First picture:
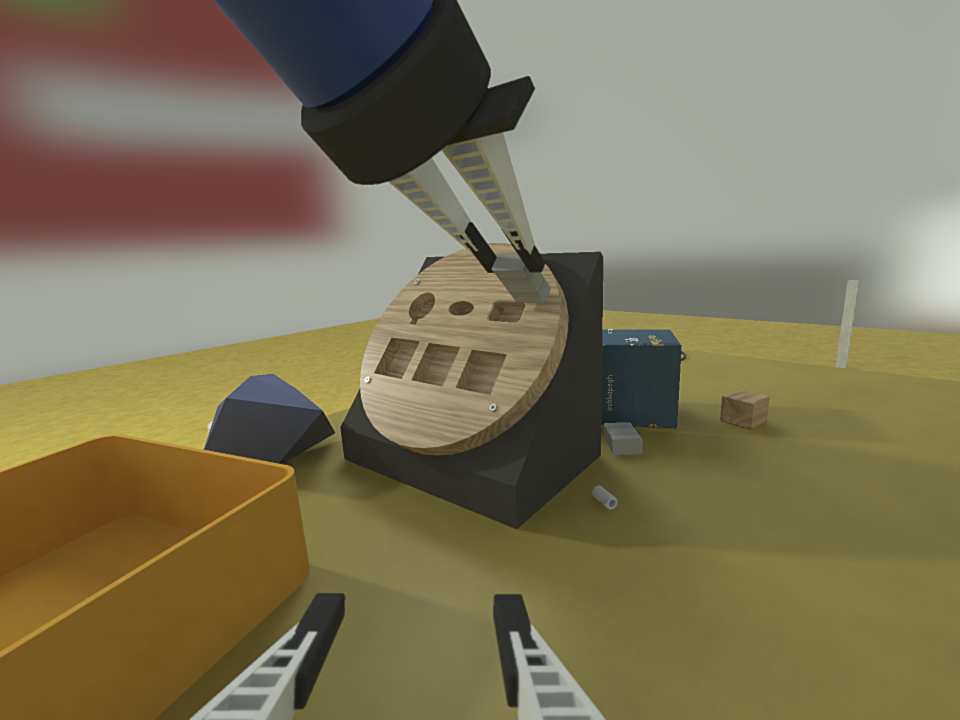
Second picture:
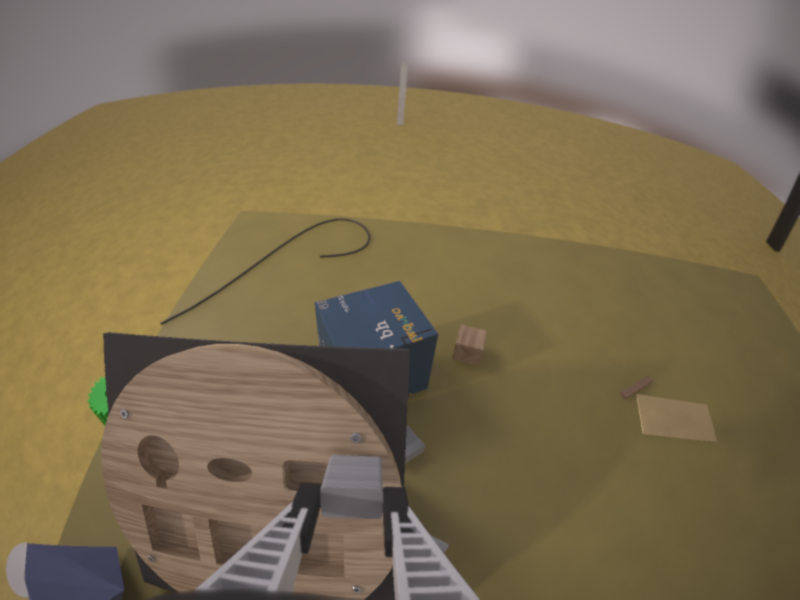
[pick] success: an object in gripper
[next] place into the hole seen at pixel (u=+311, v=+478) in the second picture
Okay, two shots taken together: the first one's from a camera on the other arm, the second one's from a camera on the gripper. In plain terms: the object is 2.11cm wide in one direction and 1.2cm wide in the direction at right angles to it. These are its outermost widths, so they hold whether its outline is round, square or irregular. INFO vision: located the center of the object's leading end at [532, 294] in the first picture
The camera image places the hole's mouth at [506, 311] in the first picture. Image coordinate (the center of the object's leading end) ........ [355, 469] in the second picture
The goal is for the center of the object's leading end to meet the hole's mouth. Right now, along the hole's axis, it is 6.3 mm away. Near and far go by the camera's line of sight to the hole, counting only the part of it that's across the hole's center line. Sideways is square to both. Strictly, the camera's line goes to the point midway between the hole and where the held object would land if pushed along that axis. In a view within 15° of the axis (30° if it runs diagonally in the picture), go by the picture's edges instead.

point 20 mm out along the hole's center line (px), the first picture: [490, 292]
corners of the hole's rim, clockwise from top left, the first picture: [495, 300], [526, 301], [517, 322], [486, 319]
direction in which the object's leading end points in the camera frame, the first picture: [0.49, 0.50, 0.72]
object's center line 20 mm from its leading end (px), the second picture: [353, 490]
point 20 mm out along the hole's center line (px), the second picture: [304, 500]
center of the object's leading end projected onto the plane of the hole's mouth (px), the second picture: [356, 463]
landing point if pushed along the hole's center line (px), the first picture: [537, 300]
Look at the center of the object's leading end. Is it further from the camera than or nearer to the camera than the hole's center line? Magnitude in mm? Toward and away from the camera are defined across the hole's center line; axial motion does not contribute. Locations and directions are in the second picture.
nearer, 12.5 mm
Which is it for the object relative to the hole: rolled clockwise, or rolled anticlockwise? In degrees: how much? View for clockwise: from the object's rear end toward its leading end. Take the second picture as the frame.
0°
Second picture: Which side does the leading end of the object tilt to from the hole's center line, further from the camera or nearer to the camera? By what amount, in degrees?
further, 2°
